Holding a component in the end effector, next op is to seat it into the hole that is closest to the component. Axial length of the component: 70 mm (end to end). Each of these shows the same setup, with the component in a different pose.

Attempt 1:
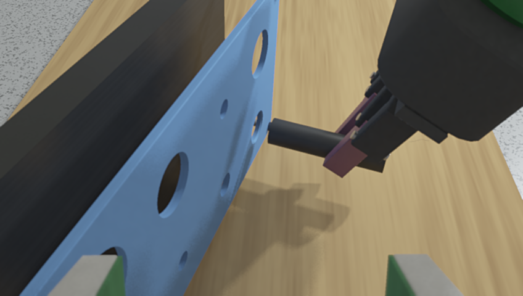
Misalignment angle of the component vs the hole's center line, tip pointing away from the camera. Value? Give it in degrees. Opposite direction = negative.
0
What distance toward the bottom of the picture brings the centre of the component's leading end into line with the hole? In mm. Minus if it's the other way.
0
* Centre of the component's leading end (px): (271, 130)
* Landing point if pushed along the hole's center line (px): (257, 127)
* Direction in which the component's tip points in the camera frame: [-0.94, -0.25, 0.22]

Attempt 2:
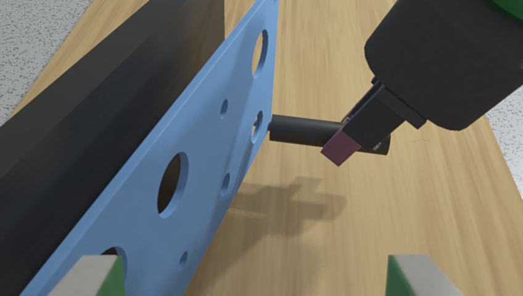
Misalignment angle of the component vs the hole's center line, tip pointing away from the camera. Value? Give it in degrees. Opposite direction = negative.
-8
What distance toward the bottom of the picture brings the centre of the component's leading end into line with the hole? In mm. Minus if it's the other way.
2
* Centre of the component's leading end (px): (271, 127)
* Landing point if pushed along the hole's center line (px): (256, 123)
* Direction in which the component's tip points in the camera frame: [-0.99, -0.13, 0.08]

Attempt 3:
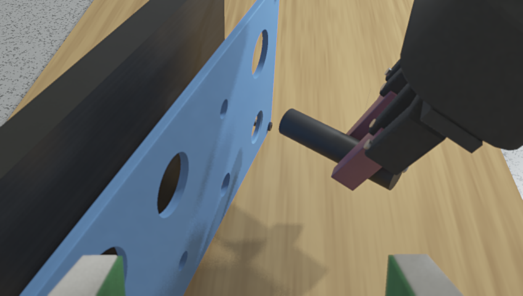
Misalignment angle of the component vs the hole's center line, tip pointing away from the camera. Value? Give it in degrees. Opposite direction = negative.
16
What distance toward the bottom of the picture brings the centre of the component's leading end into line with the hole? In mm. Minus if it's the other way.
8
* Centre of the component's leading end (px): (287, 121)
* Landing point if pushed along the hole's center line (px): (254, 113)
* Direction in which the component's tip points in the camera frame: [-0.78, -0.43, 0.45]

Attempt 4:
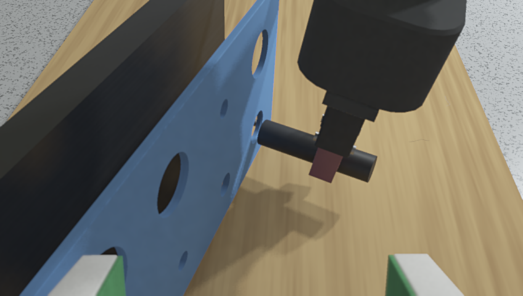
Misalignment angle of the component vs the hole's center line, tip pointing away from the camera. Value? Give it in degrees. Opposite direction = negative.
6
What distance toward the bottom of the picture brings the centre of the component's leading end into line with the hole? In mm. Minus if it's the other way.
-2
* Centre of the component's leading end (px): (263, 131)
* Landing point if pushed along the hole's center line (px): (257, 130)
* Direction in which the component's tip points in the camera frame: [-0.89, -0.32, 0.32]

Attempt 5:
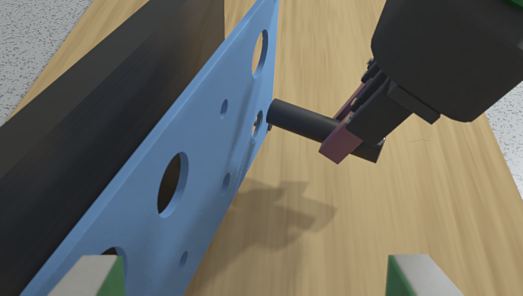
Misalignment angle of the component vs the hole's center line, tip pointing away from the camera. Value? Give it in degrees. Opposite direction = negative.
3
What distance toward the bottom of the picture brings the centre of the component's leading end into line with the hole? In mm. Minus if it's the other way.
12
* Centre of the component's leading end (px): (271, 110)
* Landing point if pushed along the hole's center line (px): (262, 108)
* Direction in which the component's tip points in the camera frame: [-0.90, -0.35, 0.26]

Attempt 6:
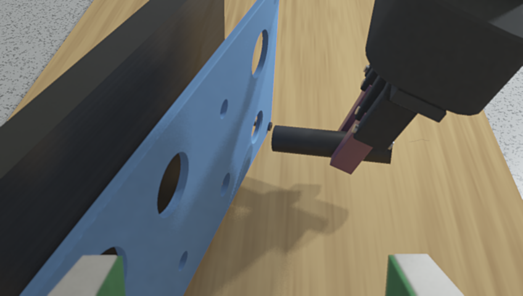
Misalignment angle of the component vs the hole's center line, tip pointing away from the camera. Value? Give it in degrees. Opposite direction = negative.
2
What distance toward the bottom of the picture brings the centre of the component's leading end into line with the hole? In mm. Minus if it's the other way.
-4
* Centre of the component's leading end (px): (274, 138)
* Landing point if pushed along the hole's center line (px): (256, 133)
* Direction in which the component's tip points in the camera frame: [-0.96, -0.10, 0.25]
